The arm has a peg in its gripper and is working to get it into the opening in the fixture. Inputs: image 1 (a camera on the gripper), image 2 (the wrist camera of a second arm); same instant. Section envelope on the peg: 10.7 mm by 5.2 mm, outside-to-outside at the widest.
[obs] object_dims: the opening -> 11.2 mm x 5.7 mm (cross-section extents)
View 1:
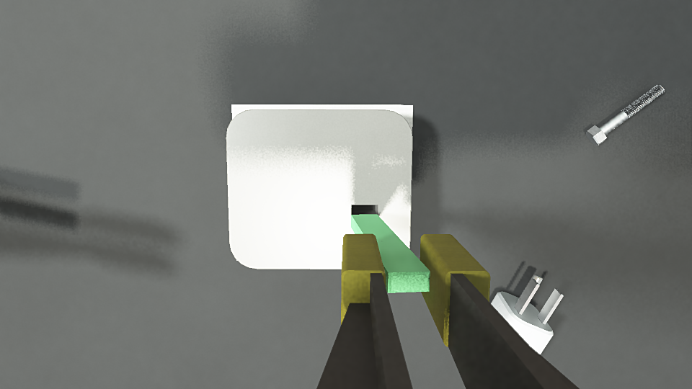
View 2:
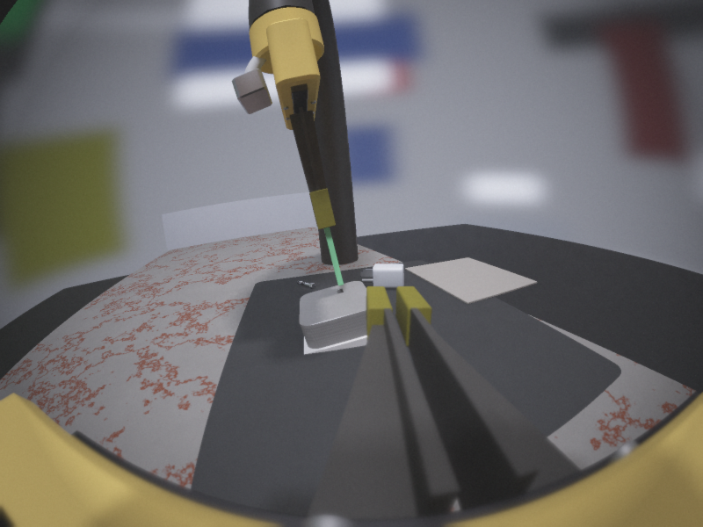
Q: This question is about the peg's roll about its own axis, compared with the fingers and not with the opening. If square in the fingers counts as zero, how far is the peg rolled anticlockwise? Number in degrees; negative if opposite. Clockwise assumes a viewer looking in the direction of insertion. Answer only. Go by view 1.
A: 0

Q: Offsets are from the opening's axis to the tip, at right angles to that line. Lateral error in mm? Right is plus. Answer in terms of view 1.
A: -0.6 mm

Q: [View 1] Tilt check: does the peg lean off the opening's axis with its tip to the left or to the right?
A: Left

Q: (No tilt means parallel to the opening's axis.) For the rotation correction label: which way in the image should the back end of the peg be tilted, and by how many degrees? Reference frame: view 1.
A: Left, 6°

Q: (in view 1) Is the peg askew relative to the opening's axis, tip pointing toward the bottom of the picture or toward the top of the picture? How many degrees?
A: 0 degrees

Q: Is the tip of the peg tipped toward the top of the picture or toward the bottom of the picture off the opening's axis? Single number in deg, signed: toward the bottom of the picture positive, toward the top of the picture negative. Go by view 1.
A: 0

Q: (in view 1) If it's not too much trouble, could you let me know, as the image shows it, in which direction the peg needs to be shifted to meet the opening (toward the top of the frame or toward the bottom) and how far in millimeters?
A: Toward the top of the frame, 2.4 mm

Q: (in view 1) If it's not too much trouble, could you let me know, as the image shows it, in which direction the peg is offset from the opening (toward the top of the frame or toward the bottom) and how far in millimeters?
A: Toward the bottom of the frame, 2.4 mm
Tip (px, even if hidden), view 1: (363, 220)
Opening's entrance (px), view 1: (364, 211)
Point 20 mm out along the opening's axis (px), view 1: (366, 221)
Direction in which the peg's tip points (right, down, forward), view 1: [-0.11, -0.14, 0.98]
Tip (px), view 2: (340, 284)
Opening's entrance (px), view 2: (340, 291)
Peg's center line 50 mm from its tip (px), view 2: (328, 236)
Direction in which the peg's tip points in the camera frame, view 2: [0.23, 0.96, 0.17]
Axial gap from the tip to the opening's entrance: 6.9 mm
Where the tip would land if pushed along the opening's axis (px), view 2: (342, 290)
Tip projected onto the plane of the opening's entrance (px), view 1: (363, 217)
